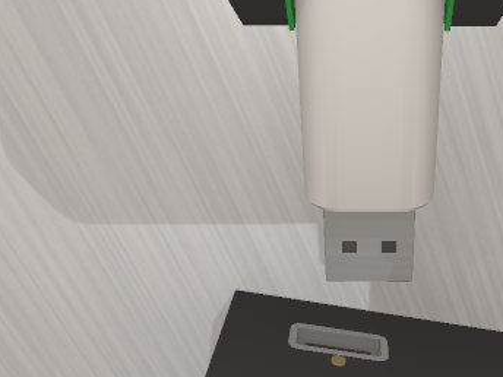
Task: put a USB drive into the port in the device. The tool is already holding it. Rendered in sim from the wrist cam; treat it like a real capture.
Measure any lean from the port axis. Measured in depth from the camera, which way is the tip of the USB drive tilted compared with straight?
Away from the camera
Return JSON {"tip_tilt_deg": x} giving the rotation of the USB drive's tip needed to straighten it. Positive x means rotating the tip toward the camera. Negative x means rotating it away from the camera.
{"tip_tilt_deg": 7}
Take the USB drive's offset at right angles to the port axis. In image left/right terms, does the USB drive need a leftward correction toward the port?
Yes
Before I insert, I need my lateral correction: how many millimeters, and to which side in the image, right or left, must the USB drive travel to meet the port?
2 mm, left
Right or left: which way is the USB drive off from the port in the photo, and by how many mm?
Right, 2 mm
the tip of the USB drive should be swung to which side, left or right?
left
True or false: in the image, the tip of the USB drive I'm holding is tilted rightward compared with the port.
True
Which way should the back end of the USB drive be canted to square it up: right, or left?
It should be canted right.
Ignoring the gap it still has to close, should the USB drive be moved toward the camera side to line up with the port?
Yes
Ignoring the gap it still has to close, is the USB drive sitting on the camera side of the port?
No
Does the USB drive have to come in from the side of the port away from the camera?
Yes
